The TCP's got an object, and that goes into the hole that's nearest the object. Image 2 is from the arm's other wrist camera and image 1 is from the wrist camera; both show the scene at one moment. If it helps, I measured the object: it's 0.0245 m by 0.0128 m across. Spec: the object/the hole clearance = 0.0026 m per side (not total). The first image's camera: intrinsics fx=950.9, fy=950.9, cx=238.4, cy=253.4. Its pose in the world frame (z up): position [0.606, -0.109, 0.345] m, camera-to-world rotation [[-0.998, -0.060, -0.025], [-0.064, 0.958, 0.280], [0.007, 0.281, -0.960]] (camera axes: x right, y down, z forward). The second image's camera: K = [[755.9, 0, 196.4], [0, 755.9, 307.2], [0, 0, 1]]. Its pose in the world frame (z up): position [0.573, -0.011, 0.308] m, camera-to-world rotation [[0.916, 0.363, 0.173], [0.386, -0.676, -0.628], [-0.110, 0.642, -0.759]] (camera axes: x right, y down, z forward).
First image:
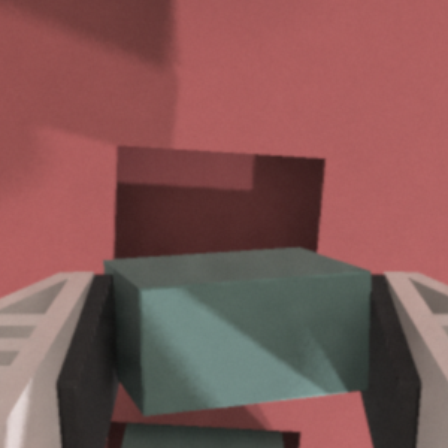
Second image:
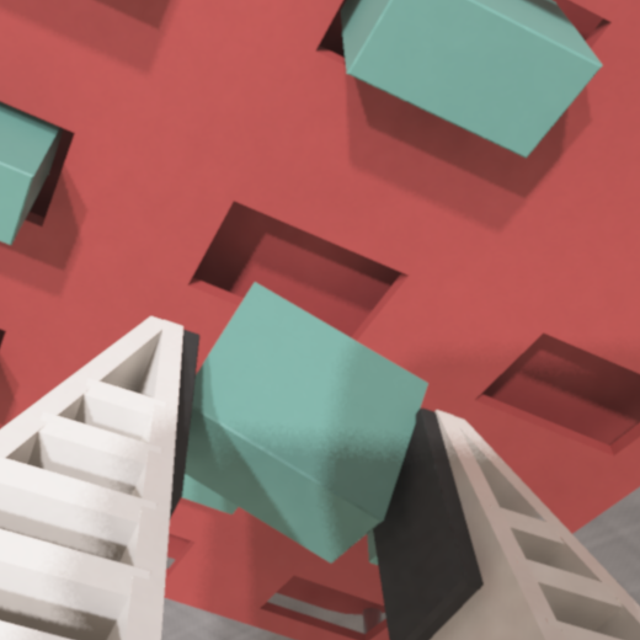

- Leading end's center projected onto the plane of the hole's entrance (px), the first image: (209,252)
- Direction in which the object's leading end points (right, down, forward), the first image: [-0.30, -0.12, 0.95]
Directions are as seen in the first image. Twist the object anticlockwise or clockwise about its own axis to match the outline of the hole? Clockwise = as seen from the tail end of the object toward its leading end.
Clockwise
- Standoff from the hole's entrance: 22.9 mm
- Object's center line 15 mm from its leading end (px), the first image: (242,329)
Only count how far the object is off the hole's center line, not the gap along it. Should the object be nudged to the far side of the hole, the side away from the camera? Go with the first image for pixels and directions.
No
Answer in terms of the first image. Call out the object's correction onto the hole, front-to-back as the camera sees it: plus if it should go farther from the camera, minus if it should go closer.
-5.9 mm
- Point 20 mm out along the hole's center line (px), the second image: (293,369)
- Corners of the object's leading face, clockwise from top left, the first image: (102,259), (298,247), (300,347), (107,365)
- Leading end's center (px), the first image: (205,305)
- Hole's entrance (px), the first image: (217,213)
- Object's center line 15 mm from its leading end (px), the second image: (279,444)
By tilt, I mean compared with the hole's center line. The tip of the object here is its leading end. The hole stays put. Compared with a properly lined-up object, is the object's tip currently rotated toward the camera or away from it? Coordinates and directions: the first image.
The tip is rotated 10° away from the camera.
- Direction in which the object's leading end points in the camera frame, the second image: [0.43, -0.62, 0.66]
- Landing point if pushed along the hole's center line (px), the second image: (318,255)
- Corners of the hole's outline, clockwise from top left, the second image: (233,200), (409,275), (349,350), (187,285)
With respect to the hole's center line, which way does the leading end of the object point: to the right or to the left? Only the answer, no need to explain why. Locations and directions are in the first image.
Left
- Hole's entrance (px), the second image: (295,280)
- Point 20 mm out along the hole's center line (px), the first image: (214,252)
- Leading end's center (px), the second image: (320,359)
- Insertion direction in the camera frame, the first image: [-0.01, -0.28, 0.96]
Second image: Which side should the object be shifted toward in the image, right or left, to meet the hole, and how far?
Left, 3.5 mm
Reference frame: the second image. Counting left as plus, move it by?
3.5 mm
